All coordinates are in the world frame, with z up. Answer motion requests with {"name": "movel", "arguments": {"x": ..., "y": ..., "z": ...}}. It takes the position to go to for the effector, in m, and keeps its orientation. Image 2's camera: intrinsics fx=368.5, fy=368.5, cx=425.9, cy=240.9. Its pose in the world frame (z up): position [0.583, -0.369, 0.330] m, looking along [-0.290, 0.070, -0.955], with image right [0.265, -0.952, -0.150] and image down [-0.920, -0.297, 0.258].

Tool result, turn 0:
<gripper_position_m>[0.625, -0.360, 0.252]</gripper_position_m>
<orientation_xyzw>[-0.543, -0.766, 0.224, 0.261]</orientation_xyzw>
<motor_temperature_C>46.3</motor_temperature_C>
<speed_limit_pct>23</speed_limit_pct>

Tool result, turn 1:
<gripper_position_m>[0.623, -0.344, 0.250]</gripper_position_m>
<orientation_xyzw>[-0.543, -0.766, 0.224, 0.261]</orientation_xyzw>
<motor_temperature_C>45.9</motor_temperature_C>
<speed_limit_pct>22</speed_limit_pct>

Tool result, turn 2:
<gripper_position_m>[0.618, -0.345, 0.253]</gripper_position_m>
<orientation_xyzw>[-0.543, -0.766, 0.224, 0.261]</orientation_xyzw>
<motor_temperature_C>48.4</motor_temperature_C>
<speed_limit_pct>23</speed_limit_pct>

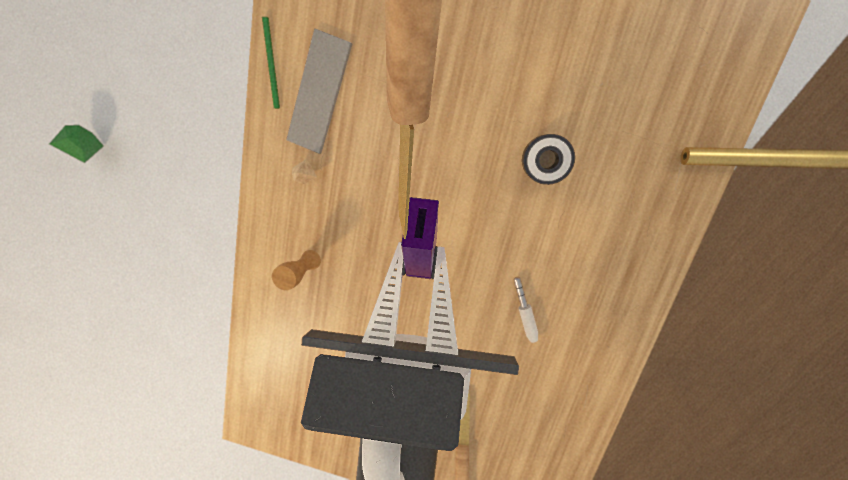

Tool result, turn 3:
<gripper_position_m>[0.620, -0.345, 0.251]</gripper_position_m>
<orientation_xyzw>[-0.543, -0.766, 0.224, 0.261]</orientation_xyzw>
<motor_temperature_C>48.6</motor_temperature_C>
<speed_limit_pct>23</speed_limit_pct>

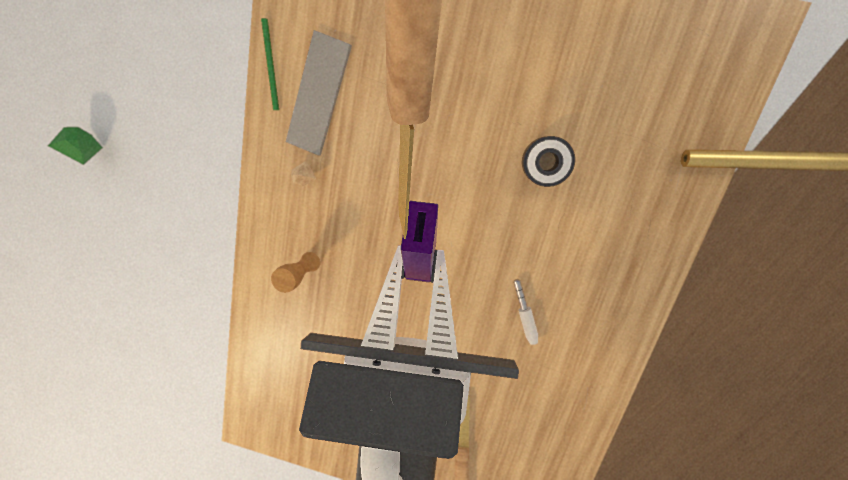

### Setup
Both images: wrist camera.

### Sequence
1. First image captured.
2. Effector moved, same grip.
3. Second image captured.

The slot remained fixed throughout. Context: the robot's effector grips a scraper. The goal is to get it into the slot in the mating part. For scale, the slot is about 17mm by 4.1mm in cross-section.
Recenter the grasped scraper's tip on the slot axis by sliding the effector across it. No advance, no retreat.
{"name": "movel", "arguments": {"x": 0.629, "y": -0.350, "z": 0.244}}
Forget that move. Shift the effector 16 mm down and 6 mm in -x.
{"name": "movel", "arguments": {"x": 0.614, "y": -0.345, "z": 0.235}}
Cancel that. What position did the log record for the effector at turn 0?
[0.625, -0.360, 0.252]
